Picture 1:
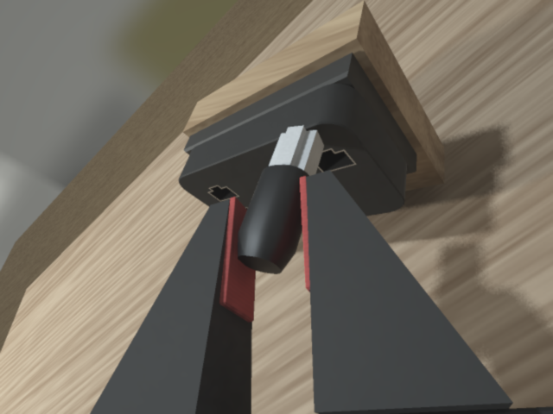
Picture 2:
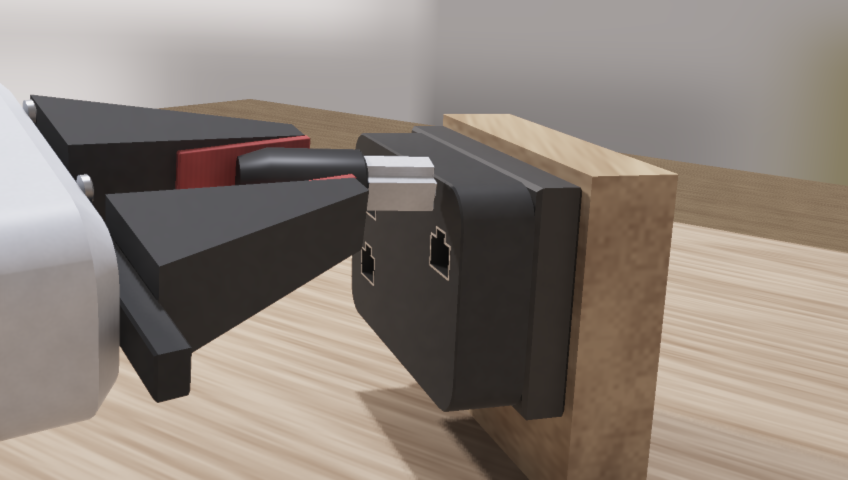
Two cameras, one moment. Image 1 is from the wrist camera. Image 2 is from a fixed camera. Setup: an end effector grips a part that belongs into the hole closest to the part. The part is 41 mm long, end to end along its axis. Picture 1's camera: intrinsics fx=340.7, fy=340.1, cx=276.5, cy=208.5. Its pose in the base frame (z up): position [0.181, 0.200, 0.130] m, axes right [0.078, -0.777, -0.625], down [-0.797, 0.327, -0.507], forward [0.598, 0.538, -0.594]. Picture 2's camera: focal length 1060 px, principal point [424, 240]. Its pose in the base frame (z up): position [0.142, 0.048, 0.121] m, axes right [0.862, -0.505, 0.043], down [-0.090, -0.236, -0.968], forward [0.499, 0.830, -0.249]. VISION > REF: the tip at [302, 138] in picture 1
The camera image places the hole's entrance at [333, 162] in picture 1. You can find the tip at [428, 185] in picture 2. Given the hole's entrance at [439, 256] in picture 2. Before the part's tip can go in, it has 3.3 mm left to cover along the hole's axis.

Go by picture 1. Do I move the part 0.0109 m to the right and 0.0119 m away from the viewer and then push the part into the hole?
No. Tilt the part's rear end 3.5° to the right, pivoting on its tip. Turn it 14.8° anticlockwise, as seen from its rear end. Then make that move, and slide it straight in.
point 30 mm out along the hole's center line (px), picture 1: [317, 243]
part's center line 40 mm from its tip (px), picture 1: [260, 260]
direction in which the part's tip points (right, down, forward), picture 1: [0.29, -0.84, 0.45]
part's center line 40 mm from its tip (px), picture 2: [243, 182]
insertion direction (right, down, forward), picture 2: [0.95, -0.04, 0.32]
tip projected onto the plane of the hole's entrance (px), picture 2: [443, 184]
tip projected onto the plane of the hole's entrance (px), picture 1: [304, 130]
